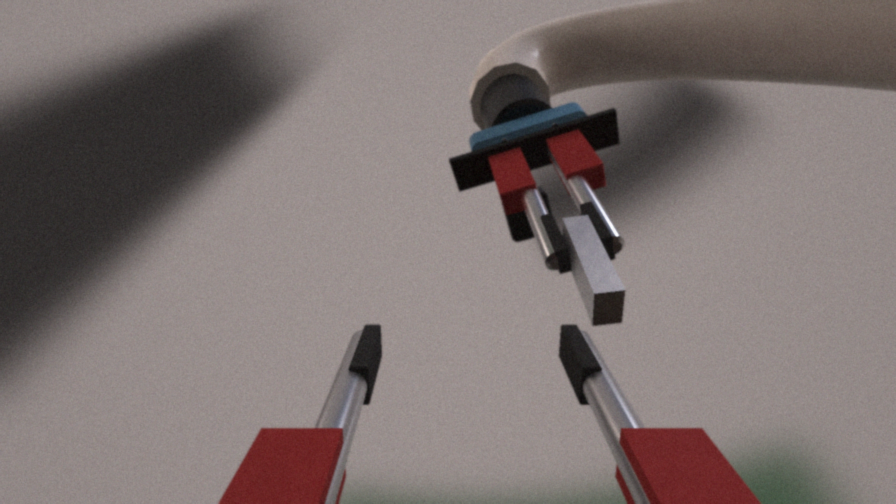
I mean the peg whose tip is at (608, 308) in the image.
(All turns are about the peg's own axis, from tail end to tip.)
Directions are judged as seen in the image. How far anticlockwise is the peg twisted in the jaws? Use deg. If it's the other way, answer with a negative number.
-10
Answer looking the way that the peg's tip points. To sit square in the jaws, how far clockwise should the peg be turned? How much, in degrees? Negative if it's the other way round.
10
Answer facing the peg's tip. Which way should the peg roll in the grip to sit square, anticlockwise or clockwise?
Anticlockwise
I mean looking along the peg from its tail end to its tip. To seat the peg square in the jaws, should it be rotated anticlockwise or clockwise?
Clockwise
